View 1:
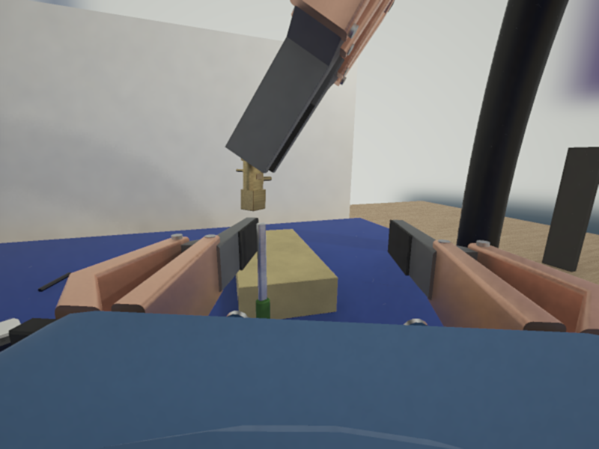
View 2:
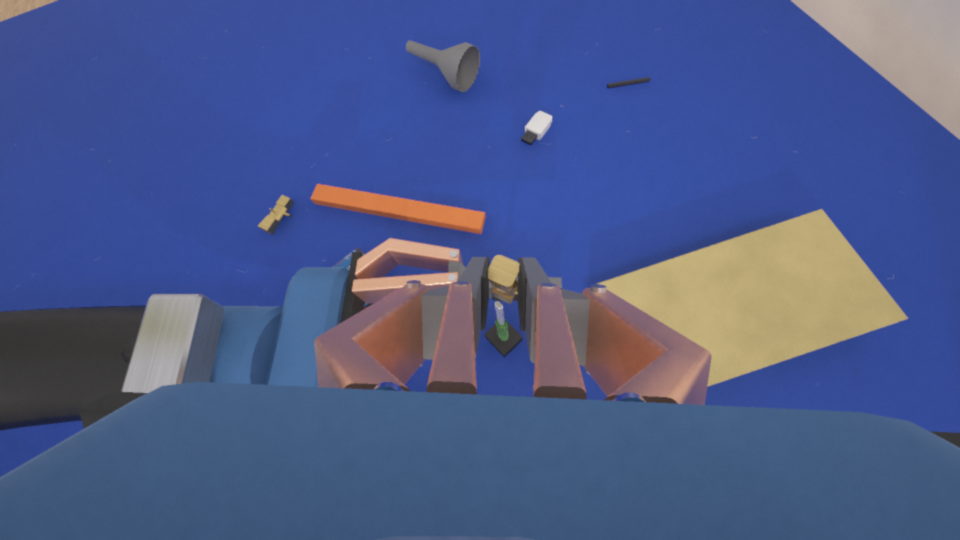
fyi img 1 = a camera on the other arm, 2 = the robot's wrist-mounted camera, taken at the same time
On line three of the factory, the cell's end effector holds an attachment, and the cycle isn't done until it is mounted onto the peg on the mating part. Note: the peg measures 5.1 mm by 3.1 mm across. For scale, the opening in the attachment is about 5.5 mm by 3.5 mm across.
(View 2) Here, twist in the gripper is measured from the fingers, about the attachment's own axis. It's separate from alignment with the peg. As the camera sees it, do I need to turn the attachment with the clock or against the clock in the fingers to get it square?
against
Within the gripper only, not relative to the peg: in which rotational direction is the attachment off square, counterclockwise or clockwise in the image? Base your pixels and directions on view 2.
Clockwise
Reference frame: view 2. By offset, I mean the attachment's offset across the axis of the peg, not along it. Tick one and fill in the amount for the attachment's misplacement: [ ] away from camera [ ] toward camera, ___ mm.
Away from camera, 4 mm
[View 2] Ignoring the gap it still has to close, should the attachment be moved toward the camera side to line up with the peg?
Yes
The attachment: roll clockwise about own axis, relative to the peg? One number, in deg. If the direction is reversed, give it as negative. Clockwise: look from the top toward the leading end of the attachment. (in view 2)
-21
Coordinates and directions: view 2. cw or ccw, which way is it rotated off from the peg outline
ccw
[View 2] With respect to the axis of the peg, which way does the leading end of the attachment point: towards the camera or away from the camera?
Away
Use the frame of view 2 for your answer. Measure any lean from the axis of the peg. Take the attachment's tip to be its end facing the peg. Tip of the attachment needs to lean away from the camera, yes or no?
No
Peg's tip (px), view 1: (261, 223)
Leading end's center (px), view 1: (253, 209)
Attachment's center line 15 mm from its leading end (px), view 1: (253, 180)
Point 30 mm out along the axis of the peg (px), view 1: (259, 164)
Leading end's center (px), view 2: (504, 293)
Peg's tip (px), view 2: (498, 304)
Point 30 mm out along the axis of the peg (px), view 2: (496, 288)
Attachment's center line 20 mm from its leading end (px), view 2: (504, 282)
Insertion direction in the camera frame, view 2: [0.11, 0.36, 0.93]
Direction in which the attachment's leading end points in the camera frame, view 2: [0.10, 0.33, 0.94]
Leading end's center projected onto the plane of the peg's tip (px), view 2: (505, 296)
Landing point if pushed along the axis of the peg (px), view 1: (253, 221)
